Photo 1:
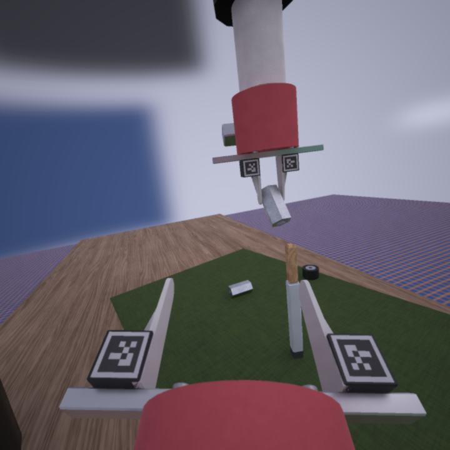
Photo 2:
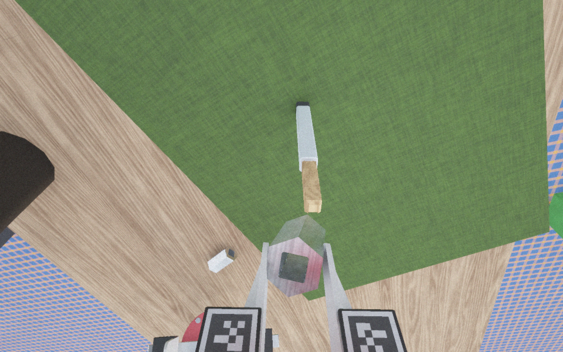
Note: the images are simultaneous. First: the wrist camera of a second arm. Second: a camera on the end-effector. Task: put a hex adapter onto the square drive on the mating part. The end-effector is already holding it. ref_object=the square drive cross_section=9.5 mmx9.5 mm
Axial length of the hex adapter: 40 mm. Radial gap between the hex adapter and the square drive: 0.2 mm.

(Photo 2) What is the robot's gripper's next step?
Tilt the hex adapter's back end 6 deg right and 34 deg farther from the camera, pivoting on its leading end. Turn it 6 deg counterclockwise, as seen from its back end. Shift the hex adapter 6.3 mm right and 4.4 mm farther from the camera. Then push it straight on.
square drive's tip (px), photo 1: (290, 244)
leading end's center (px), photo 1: (281, 222)
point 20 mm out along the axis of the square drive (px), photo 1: (289, 226)
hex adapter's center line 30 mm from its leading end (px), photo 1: (270, 197)
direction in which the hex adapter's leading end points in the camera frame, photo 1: [0.31, 0.90, -0.32]
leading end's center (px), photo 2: (303, 236)
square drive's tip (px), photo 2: (313, 208)
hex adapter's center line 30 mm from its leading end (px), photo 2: (296, 257)
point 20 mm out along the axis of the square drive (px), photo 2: (316, 235)
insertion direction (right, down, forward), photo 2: [0.01, -0.61, 0.79]
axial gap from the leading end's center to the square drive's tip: 23.8 mm
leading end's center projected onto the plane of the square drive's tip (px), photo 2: (301, 203)
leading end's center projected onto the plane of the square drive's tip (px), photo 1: (282, 244)
